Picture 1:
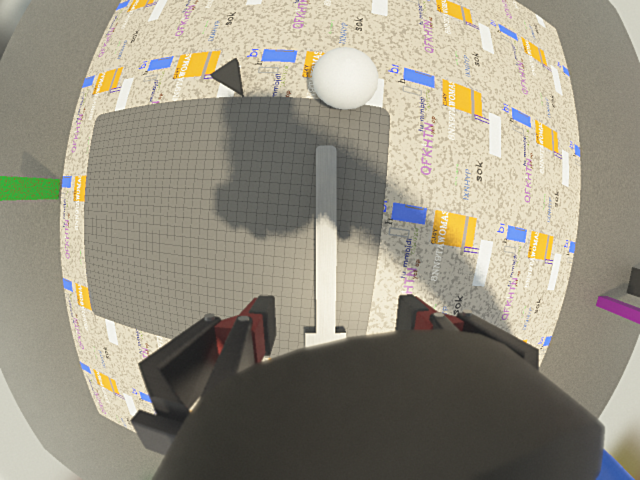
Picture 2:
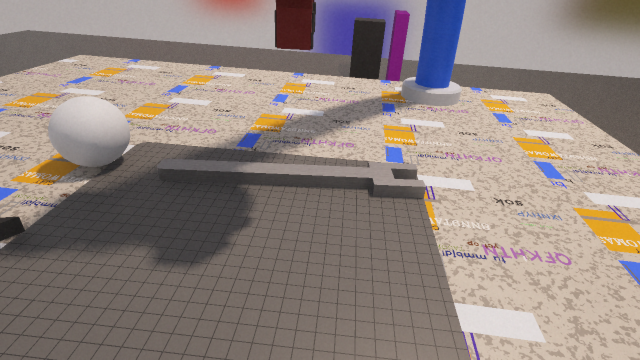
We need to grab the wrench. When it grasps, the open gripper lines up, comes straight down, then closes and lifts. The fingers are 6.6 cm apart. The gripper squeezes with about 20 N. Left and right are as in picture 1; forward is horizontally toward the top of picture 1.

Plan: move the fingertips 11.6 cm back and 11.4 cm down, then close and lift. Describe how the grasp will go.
It swings in the fingers, since they grip too far from its center of mass.

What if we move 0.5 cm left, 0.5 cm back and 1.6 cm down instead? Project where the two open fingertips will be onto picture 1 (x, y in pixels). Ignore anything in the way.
(272, 312) and (380, 311)

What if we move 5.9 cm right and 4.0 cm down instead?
(370, 292) and (452, 288)

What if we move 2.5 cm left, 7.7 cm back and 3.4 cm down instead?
(256, 384) and (341, 386)

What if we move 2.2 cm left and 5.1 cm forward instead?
(230, 221) and (360, 221)
